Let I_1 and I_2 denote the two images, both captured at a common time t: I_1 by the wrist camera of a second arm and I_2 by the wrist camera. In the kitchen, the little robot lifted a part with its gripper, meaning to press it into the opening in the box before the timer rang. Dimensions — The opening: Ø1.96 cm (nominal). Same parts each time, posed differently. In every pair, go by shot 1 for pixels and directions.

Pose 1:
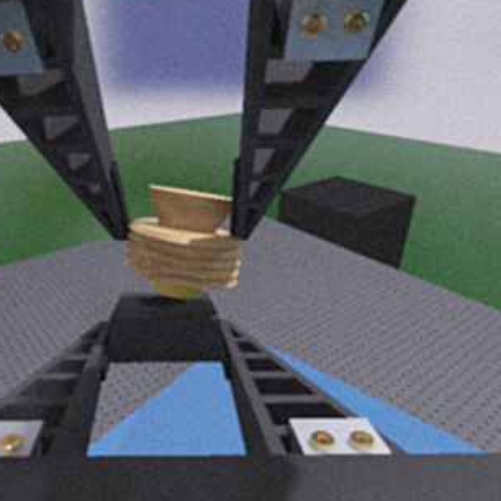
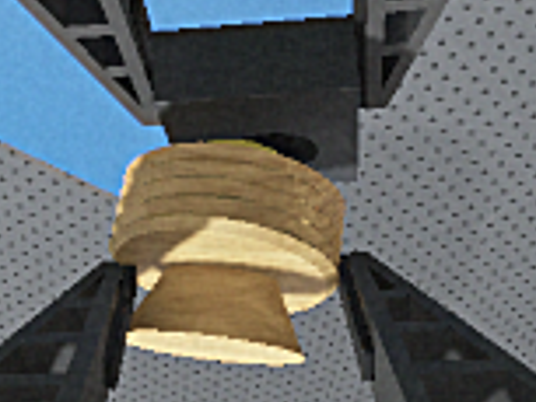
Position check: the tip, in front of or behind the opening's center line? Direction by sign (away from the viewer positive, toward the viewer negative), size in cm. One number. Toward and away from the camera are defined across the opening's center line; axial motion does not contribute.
-1.10
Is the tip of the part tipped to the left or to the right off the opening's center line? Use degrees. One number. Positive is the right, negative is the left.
-9.8
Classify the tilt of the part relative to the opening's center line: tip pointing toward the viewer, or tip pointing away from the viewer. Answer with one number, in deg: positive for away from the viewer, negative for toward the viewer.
5.6
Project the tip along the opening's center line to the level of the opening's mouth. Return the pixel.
[176, 307]

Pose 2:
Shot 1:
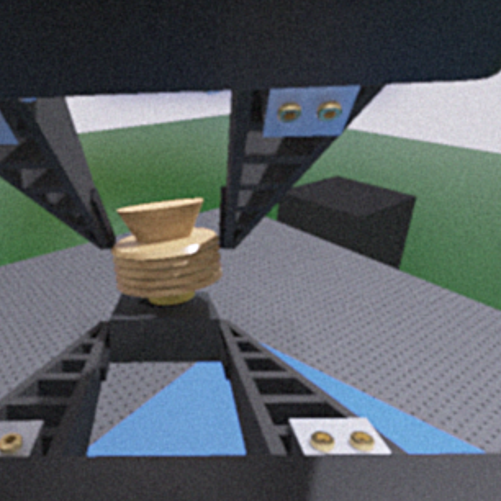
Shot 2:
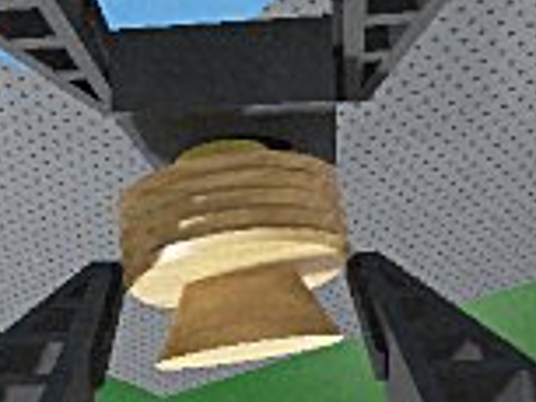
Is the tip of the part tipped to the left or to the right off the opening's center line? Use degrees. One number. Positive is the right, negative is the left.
6.7
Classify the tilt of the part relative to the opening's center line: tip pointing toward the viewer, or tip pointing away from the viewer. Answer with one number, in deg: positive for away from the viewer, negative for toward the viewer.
8.1
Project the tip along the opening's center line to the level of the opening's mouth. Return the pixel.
[171, 301]

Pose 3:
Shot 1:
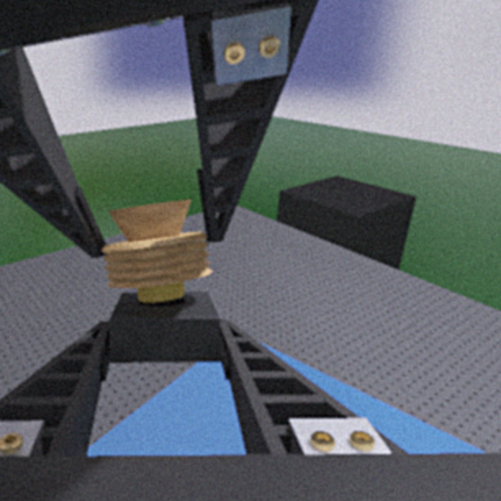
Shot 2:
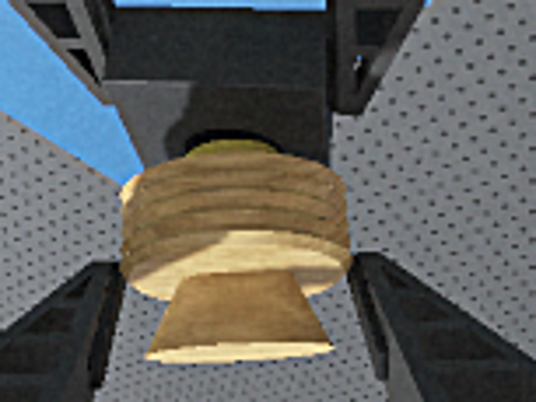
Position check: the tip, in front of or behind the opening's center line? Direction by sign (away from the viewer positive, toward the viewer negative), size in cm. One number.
0.00
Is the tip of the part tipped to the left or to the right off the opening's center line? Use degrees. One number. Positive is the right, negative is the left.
7.1
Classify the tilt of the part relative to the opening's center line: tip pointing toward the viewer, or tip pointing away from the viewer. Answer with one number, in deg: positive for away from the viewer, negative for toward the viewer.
-1.8
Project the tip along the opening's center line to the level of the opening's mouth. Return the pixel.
[161, 301]

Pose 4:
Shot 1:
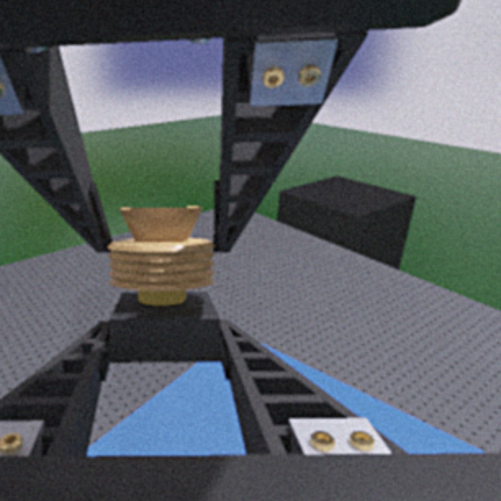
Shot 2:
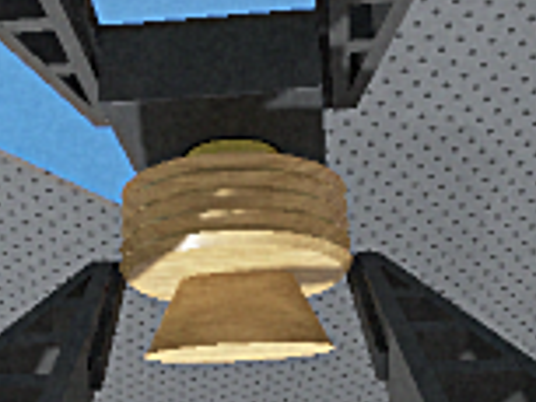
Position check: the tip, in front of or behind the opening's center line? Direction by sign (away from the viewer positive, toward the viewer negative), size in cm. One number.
0.00
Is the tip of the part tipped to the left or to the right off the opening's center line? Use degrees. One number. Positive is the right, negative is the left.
0.0
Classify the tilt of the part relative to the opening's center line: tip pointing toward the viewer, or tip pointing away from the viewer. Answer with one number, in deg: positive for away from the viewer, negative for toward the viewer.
0.0
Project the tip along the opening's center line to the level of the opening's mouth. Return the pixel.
[161, 301]
